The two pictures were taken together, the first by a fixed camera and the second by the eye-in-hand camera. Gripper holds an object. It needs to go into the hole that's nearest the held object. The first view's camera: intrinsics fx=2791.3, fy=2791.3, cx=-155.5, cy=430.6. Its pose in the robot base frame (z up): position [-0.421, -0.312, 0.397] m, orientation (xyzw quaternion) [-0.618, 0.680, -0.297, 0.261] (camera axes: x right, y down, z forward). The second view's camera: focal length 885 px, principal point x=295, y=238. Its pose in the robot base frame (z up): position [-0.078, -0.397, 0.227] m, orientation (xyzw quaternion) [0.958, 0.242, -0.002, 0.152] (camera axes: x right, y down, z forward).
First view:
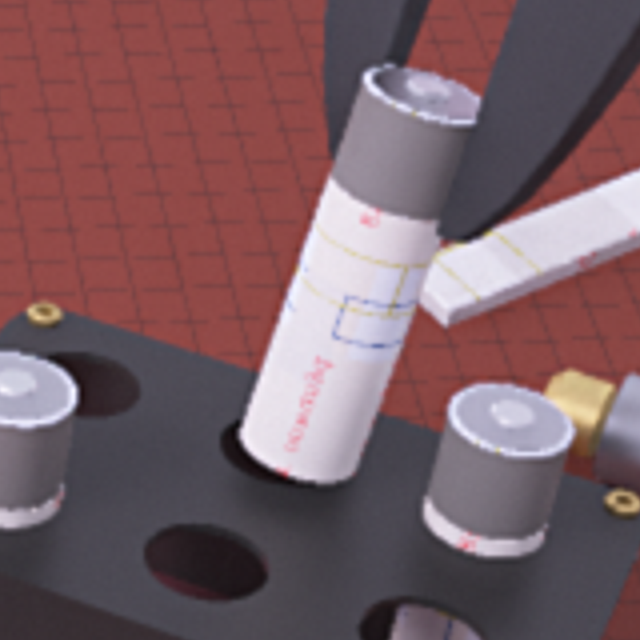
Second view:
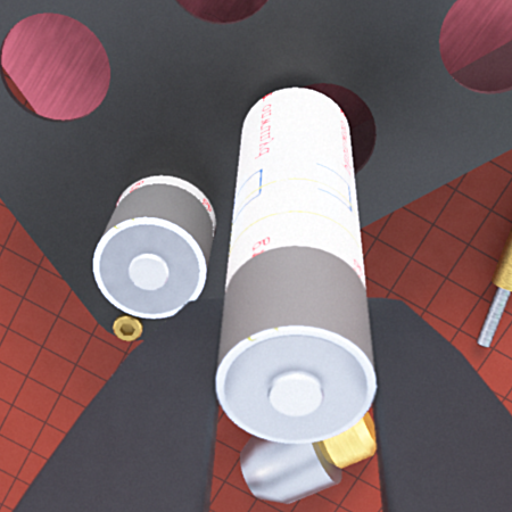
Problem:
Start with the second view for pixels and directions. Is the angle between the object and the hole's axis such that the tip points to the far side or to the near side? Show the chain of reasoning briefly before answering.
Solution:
If it were straight, the object would be seen about 18° from end-on
It's seen about 28° from end-on
Its back end leans 28 - 18 = 10° to the far side, so its tip points to the near side
=> Near side
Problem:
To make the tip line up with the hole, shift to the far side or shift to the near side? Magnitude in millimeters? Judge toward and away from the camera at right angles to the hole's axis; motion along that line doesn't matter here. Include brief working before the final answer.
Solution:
The second view: tip at x=295, y=136, hole at x=322, y=135
The first view: tip at x=298, y=451, hole at x=279, y=449
Let g be the gap along the axis, d the offset away from the second view's camera, and s the offset to the right in the second view
s ≈ -5.3 mm
In the second view it looks -0.3 mm out along the axis: 0.31 g + 0.95 d + 0.05 s = -0.3
In the first view it looks 0.5 mm out along the axis: 0.83 g + 0.43 d + 0.36 s = 0.5
Solving: g = 3.5 mm, d = -1.2 mm
=> Far side, 1.2 mm
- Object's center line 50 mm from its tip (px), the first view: x=388, y=200
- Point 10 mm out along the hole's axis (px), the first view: x=288, y=404
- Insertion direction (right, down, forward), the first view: [-0.08, 0.81, 0.58]
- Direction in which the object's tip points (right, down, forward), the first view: [-0.22, 0.85, 0.48]
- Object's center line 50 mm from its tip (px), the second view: x=295, y=295
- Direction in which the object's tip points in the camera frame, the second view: [0.00, -0.57, 0.82]
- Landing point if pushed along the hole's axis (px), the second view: x=295, y=131
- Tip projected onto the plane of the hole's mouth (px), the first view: x=294, y=467
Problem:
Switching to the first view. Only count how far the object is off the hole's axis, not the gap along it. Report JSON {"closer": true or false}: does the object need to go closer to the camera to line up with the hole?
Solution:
{"closer": false}
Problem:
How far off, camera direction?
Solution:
4.4 mm too close to the camera.
